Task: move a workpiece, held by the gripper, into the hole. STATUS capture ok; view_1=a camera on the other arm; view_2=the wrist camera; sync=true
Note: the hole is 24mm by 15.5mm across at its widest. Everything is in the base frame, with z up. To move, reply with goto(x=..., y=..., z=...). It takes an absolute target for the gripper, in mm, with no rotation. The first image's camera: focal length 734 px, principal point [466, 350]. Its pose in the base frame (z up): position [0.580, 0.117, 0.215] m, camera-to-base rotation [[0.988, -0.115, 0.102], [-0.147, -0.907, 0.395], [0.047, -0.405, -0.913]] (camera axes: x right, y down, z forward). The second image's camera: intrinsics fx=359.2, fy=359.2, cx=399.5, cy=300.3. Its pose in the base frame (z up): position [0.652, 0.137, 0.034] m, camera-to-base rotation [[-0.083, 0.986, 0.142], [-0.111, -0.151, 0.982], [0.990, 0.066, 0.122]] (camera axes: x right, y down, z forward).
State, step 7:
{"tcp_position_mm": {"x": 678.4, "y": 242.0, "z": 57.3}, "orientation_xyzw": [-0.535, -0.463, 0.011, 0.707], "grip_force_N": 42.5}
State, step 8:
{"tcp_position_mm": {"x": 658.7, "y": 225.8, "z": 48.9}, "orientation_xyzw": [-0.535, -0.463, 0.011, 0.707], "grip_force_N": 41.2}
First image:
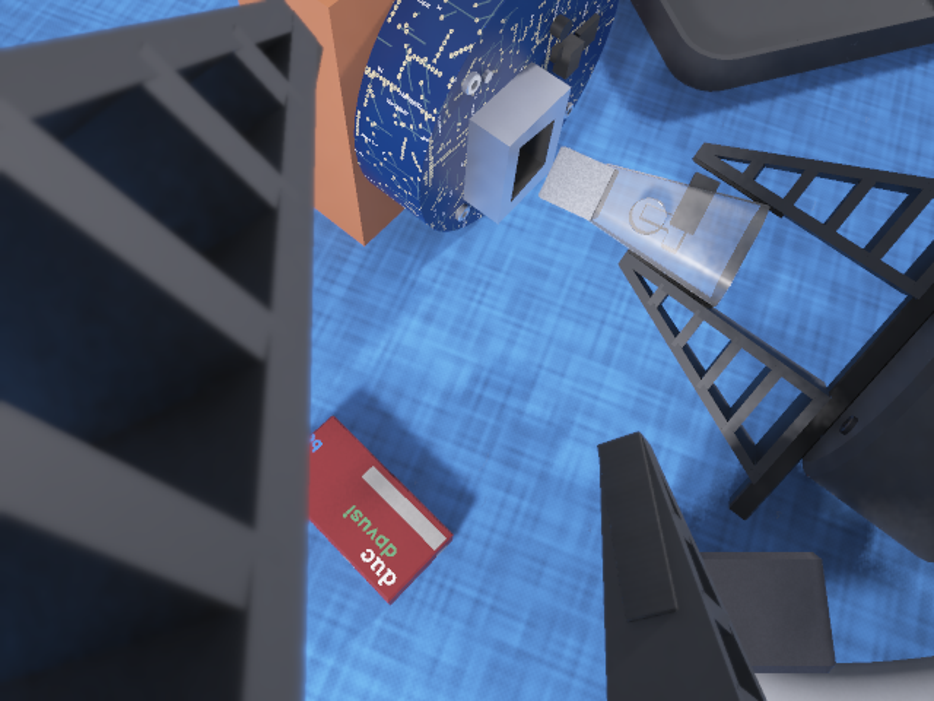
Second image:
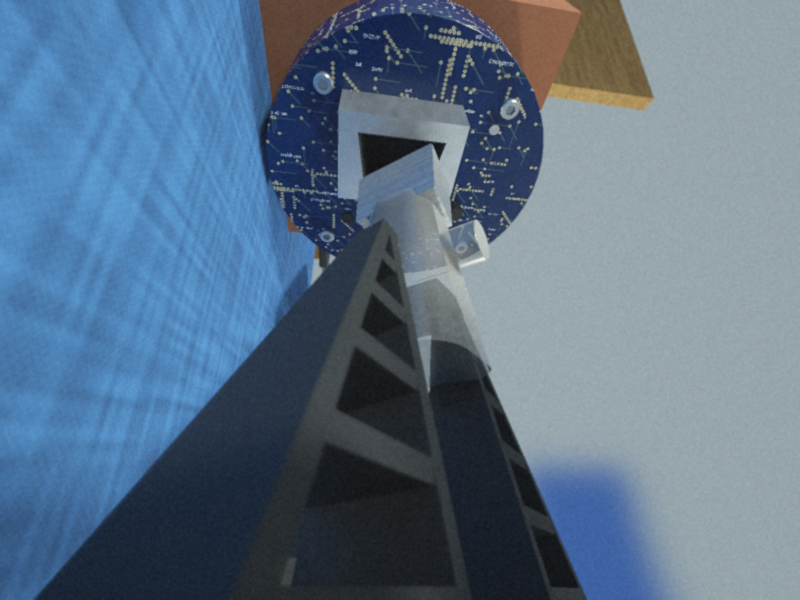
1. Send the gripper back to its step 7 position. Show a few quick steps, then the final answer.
Now at {"x": 658.7, "y": 225.8, "z": 48.9}
Move by {"x": 19.7, "y": 16.2, "z": 8.4}
x: 658.7 + 19.7 = 678.4
y: 225.8 + 16.2 = 242.0
z: 48.9 + 8.4 = 57.3
Answer: goto(x=678.4, y=242.0, z=57.3)

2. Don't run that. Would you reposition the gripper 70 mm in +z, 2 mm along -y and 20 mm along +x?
goto(x=678.7, y=223.8, z=118.9)
